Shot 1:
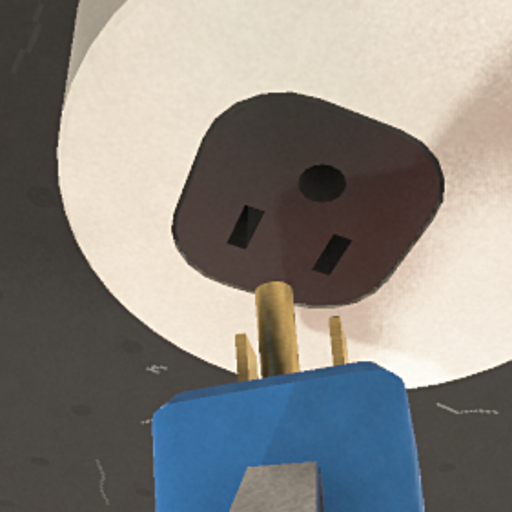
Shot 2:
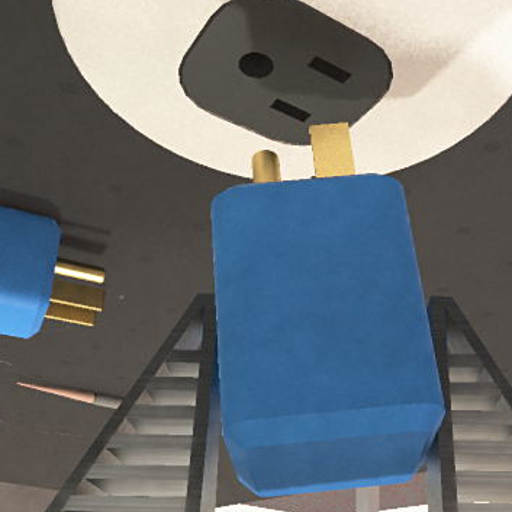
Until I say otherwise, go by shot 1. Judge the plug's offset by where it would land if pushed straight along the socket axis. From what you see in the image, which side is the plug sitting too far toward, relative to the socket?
The left
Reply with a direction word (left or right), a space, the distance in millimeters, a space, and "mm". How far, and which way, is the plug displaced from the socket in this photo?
left 2.3 mm
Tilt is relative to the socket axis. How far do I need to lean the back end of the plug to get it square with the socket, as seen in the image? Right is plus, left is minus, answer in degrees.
-6°
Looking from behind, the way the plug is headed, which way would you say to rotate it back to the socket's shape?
Clockwise.
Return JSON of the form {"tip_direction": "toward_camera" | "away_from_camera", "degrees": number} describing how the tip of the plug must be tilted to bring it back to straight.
{"tip_direction": "away_from_camera", "degrees": 6}
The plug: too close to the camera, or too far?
Too far
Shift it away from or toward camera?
Toward
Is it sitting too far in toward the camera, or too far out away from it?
Too far out away from it
